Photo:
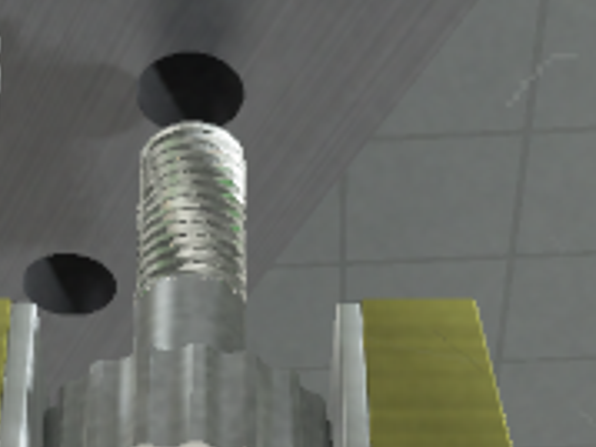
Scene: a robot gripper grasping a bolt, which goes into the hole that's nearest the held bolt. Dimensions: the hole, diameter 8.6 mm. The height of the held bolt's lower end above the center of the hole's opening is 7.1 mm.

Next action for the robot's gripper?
It's lined up and straight, so guide it straight in.

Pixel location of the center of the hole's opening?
[190, 94]

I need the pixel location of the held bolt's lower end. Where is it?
[192, 157]

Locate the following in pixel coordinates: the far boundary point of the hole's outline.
[189, 134]

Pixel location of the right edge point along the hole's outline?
[244, 95]

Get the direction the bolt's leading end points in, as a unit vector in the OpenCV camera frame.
[0.00, -0.80, 0.60]

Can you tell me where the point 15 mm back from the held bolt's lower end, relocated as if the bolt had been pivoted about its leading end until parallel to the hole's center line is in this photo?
[190, 308]

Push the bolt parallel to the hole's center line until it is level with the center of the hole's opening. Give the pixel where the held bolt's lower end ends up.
[194, 94]
